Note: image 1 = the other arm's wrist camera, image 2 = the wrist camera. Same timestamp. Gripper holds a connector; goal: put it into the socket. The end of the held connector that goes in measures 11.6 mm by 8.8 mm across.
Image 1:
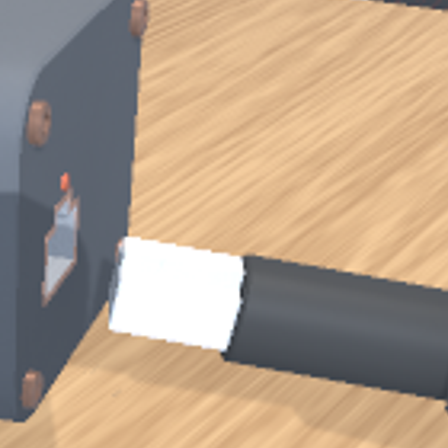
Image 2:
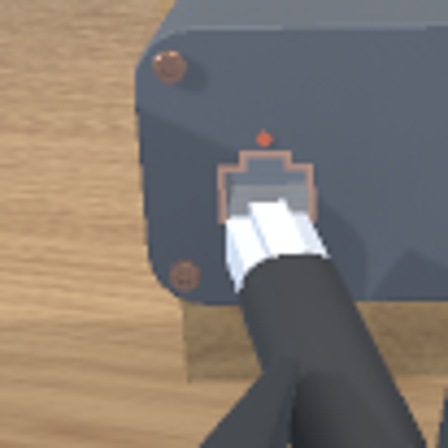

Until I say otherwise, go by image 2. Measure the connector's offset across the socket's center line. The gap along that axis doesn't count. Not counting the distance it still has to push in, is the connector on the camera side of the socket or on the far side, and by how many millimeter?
On the far side, 3.7 mm.
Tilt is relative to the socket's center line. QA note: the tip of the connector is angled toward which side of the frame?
Left
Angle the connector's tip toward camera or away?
away
